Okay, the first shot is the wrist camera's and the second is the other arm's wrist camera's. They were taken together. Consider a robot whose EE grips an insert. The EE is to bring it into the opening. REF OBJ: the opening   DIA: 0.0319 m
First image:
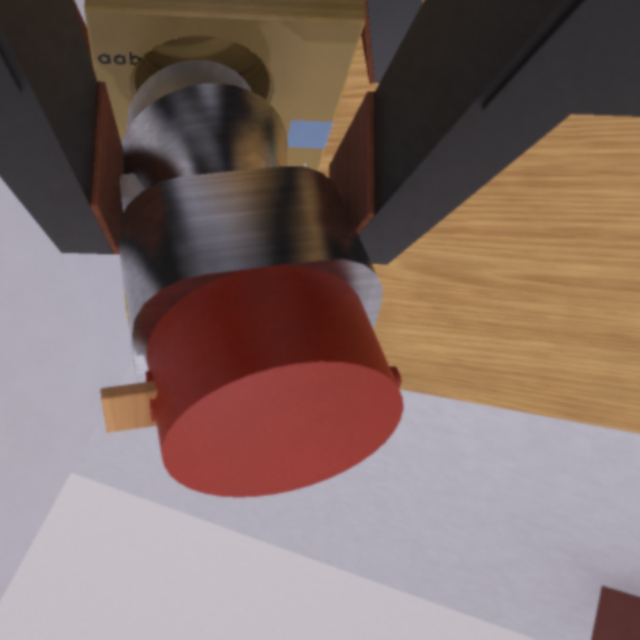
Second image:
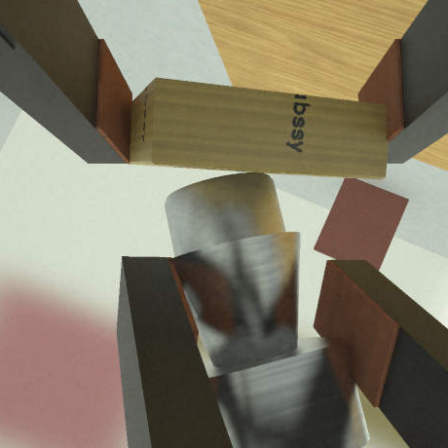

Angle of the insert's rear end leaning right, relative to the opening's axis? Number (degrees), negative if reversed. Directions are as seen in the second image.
16.0

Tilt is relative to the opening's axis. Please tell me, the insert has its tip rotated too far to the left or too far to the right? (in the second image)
Too far to the left.

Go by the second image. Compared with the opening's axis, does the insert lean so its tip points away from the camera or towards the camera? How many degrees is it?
14.6° away

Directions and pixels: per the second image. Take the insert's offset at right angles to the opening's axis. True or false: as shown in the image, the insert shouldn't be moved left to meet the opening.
True

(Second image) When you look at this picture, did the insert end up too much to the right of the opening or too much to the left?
left

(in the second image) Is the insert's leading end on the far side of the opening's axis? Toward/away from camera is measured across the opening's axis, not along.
Yes

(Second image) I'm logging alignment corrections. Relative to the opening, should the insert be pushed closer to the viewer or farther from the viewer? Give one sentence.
It should be pushed closer to the viewer.

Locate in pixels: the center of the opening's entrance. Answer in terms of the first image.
(201, 89)

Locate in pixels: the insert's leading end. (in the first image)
(191, 117)

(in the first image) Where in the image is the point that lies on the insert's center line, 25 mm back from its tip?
(210, 183)

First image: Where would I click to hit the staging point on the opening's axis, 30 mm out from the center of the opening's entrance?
(197, 199)

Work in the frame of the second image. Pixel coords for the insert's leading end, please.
(218, 189)

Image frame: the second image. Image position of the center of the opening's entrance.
(231, 170)

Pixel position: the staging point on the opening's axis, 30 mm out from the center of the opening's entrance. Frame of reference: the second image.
(224, 279)

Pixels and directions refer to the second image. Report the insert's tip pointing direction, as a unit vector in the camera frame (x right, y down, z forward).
[-0.22, -0.96, 0.17]

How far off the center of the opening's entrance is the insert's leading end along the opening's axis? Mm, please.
5.5 mm

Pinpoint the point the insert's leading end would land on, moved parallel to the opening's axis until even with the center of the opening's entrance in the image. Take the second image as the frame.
(219, 169)

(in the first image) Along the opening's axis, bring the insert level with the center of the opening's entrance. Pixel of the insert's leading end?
(191, 98)
